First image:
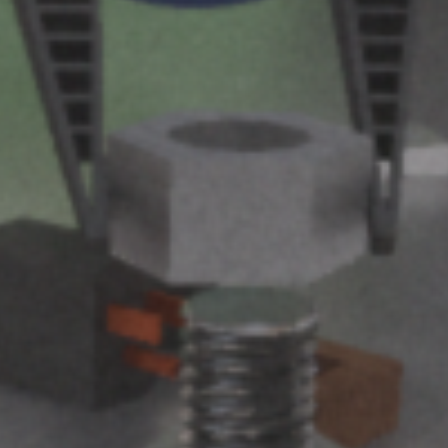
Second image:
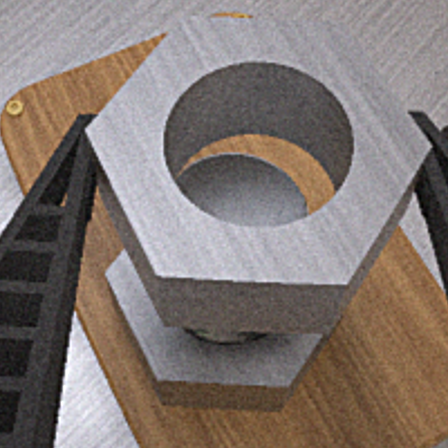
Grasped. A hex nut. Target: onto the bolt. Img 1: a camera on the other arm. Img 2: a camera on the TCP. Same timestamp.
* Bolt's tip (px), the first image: (250, 305)
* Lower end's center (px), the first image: (235, 251)
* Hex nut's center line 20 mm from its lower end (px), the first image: (239, 137)
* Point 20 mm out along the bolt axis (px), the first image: (255, 191)
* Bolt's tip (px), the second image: (232, 215)
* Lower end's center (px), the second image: (253, 207)
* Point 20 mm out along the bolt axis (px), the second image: (235, 156)
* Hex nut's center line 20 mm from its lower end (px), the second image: (258, 142)
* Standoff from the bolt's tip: 8.7 mm
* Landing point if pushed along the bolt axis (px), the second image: (251, 230)
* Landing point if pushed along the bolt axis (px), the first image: (233, 300)

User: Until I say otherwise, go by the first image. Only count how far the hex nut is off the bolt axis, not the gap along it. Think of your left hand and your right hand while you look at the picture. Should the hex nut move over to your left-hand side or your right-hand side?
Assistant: It should move over to the right-hand side.

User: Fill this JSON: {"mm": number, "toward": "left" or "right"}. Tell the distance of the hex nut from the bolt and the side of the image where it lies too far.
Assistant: {"mm": 3.0, "toward": "left"}

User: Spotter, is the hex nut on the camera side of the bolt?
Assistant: No

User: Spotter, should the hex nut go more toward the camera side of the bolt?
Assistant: Yes

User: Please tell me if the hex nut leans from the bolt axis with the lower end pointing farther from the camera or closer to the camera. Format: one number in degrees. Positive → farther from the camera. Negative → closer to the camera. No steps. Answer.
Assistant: 0
